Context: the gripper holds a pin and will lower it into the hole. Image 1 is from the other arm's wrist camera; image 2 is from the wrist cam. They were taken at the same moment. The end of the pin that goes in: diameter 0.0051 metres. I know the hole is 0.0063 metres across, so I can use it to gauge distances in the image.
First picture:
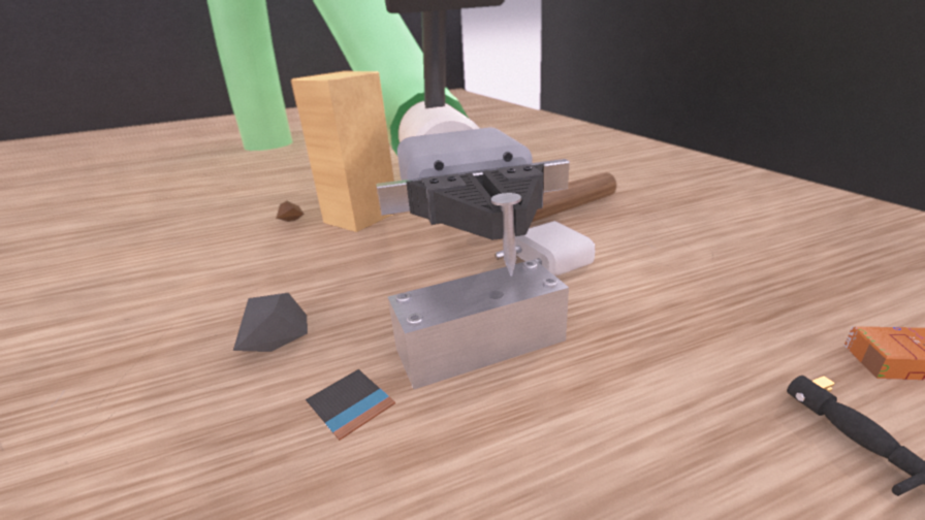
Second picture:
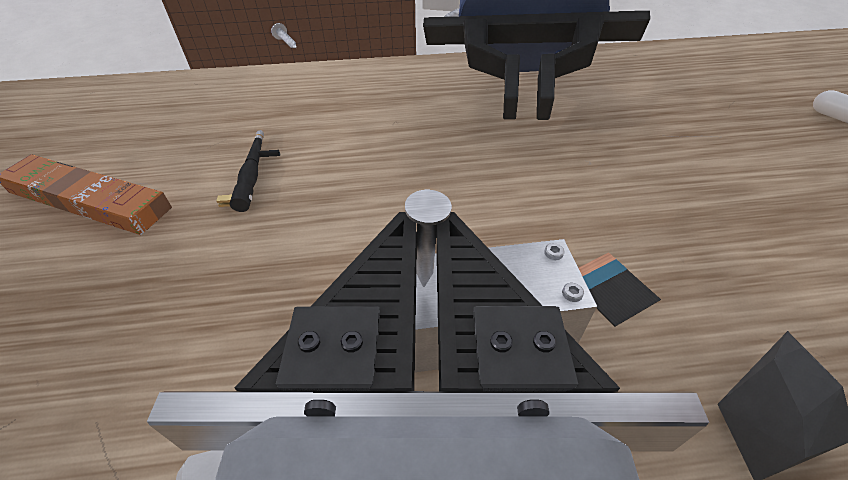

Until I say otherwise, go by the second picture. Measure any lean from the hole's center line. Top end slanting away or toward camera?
toward

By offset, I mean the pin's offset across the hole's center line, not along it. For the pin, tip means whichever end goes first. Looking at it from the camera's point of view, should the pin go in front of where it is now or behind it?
behind

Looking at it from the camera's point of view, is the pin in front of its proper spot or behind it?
front

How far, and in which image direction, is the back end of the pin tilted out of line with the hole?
2° to the right

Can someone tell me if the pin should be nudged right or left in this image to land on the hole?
It should be nudged right.

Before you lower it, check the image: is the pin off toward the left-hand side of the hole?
Yes
